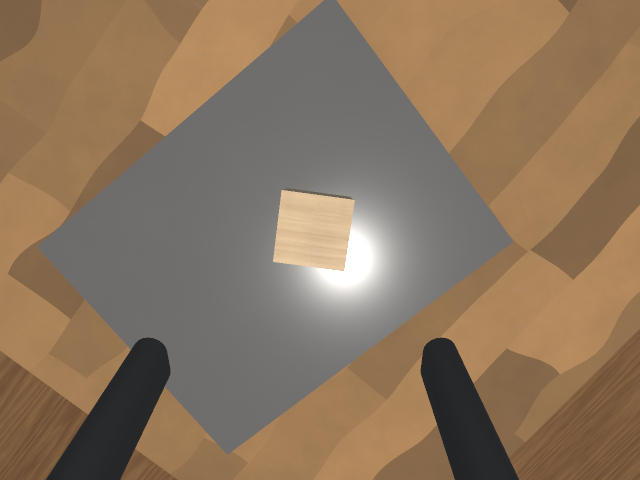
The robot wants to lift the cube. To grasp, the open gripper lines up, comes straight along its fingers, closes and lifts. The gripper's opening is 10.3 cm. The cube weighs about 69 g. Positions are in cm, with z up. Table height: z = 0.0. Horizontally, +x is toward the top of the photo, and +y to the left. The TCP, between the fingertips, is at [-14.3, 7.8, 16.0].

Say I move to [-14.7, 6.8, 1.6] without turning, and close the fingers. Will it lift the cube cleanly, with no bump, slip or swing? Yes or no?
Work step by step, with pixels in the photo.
Open fingertips: [251, 281] and [386, 281]
Their height above the table: 1.6 cm
Way in: clear.
Between the pads: nothing. They close 0.4 cm to the side of it.
Answer: No
